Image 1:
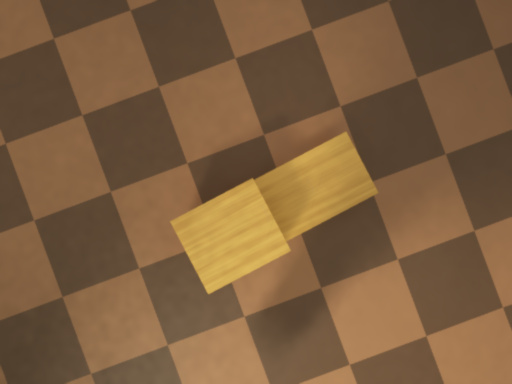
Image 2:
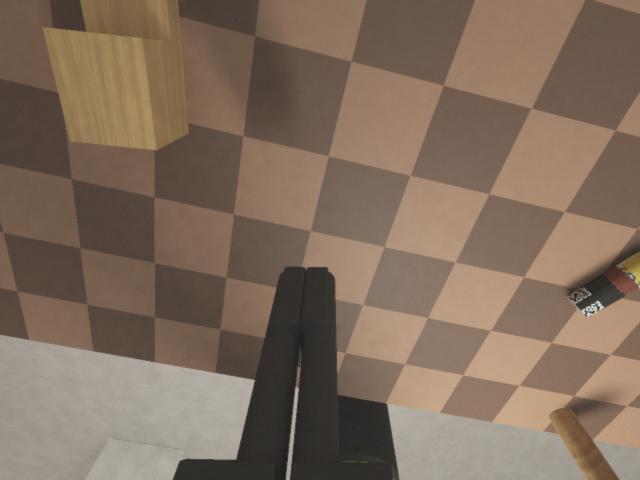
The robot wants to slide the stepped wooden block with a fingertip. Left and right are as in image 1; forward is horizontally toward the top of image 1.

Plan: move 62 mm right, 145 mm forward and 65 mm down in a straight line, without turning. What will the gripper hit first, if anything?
The stepped wooden block
